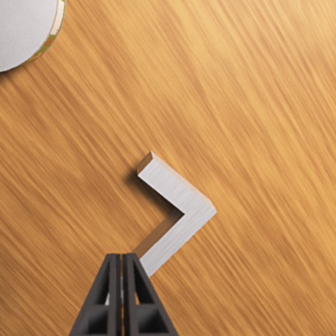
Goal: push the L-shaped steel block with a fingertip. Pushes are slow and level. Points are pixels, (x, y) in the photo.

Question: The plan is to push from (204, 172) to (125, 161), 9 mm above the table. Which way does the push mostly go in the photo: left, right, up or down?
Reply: left

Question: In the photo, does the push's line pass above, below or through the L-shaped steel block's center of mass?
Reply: Above it

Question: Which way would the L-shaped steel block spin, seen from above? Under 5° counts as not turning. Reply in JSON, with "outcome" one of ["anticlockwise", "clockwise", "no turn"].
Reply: {"outcome": "anticlockwise"}
